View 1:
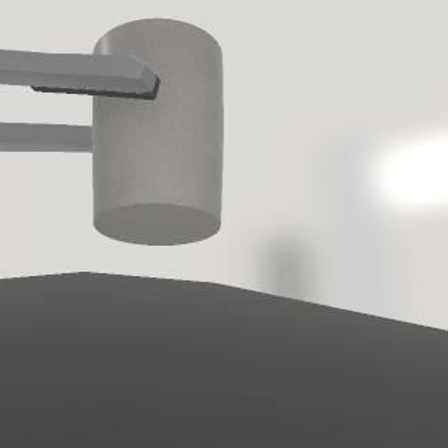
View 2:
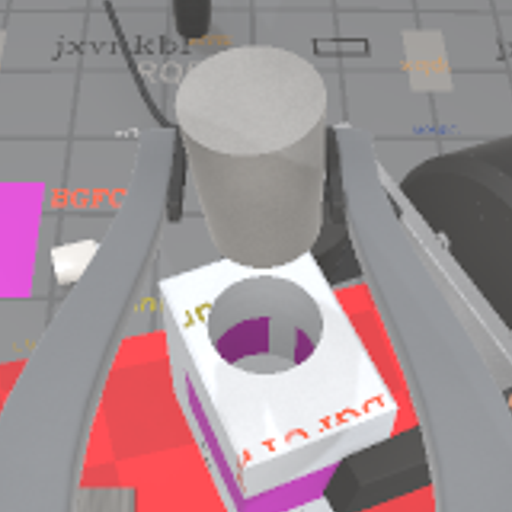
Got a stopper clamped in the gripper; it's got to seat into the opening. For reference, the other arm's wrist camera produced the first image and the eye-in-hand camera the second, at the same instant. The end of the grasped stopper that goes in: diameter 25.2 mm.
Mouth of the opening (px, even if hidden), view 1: [117, 382]
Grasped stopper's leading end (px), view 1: [157, 226]
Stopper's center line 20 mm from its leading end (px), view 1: [157, 128]
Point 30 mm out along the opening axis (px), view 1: [119, 218]
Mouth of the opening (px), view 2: [264, 323]
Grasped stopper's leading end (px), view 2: [264, 222]
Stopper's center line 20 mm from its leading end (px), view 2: [257, 158]
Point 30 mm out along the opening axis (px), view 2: [266, 244]
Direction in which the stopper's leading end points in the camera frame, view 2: [0.08, 0.67, 0.74]
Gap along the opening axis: 2.76 cm
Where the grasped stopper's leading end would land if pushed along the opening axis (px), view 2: [264, 295]
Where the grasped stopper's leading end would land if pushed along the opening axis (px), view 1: [157, 383]
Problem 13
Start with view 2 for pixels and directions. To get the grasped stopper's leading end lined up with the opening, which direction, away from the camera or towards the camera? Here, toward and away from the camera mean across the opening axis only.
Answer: Towards
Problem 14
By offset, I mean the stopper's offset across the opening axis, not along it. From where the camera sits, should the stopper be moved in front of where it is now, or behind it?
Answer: in front
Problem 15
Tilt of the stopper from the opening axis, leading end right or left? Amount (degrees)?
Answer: 4° right
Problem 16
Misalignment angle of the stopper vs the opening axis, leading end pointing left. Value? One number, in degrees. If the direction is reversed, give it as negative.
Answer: -4
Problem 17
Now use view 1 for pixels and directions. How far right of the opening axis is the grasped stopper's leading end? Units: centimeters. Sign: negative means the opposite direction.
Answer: 0.68
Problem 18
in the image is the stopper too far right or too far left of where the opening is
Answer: too far right
